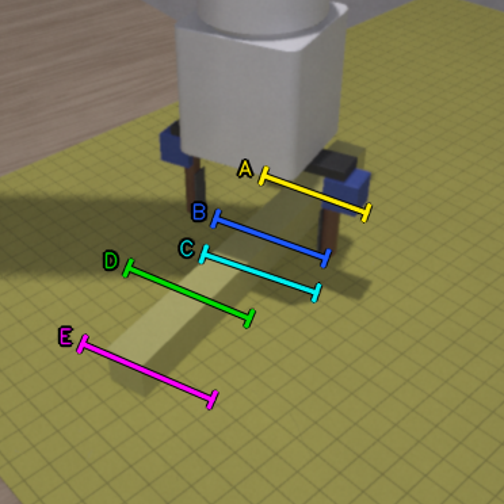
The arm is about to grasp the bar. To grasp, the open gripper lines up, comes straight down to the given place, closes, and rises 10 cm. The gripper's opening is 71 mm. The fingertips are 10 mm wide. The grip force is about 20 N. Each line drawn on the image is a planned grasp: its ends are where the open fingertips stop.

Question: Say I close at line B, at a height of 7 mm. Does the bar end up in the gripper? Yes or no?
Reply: Yes
